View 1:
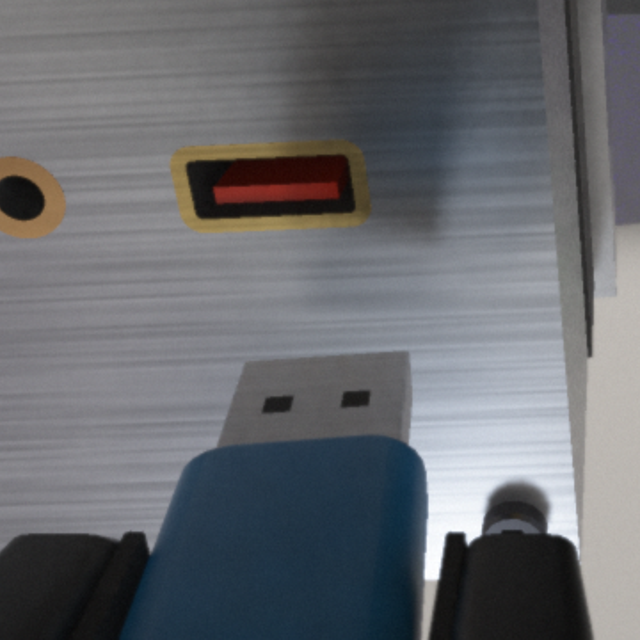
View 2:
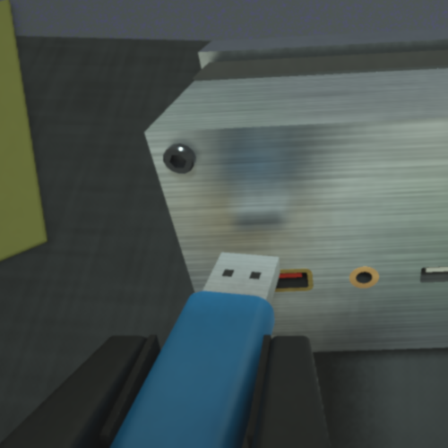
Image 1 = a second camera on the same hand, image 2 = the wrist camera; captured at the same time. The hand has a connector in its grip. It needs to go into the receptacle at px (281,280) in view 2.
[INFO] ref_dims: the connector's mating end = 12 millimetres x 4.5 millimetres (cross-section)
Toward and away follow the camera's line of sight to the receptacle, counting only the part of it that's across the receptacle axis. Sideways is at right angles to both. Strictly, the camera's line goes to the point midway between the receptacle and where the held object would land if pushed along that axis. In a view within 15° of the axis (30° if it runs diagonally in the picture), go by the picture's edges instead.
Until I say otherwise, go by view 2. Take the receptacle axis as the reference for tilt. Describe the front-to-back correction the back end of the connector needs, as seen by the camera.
Leaning toward the camera
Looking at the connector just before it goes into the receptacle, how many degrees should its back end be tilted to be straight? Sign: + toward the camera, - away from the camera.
+2°
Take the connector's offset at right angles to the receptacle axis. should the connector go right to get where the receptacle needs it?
yes
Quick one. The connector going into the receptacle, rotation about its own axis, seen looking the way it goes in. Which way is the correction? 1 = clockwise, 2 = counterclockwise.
2
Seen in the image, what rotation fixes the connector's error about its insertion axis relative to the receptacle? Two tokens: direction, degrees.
anticlockwise 3
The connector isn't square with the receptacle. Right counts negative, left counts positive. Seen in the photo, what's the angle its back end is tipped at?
7°
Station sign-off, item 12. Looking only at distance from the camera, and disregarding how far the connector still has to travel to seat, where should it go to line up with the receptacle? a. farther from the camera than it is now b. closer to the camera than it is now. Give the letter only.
a
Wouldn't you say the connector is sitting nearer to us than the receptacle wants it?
Yes
